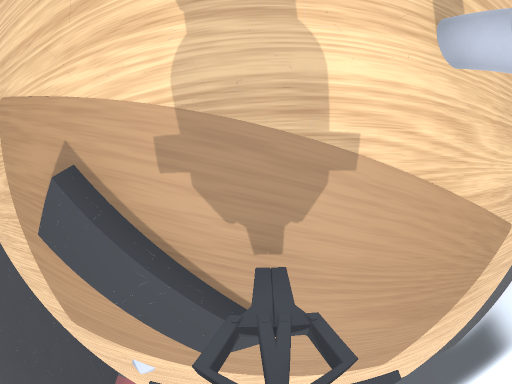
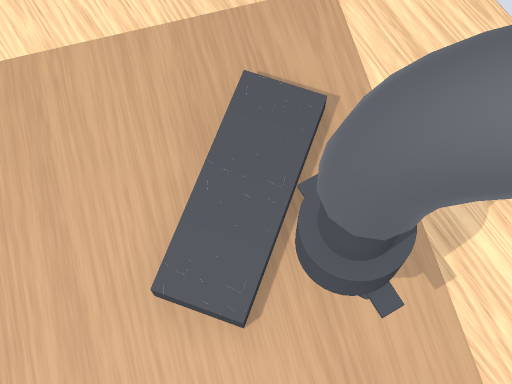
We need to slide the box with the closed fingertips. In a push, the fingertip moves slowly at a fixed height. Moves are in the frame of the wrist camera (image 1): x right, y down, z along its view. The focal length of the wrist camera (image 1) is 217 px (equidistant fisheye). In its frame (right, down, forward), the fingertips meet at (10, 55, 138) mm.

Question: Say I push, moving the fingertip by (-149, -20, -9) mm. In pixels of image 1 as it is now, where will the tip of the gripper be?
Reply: (78, 235)

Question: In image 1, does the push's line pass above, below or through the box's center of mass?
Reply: Above it

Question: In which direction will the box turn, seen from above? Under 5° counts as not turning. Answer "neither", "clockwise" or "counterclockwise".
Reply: counterclockwise

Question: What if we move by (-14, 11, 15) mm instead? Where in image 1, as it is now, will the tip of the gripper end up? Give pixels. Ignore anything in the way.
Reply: (250, 280)

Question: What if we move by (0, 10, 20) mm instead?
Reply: (268, 276)

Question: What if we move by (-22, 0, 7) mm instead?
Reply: (237, 270)
